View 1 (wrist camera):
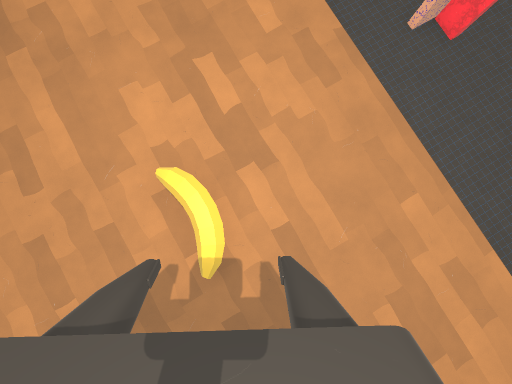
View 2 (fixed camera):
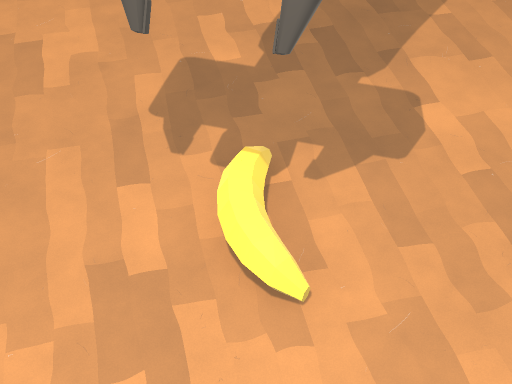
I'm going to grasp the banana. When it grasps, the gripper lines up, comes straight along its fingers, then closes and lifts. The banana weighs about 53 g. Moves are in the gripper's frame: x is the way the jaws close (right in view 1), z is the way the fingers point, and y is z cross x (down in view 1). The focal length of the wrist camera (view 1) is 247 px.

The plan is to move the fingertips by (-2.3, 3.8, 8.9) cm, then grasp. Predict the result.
It's held firmly, and lifts cleanly.

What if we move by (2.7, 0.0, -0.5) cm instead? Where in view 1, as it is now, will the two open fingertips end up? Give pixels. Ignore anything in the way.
(202, 266) and (322, 263)

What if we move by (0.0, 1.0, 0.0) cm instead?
(163, 275) and (277, 272)
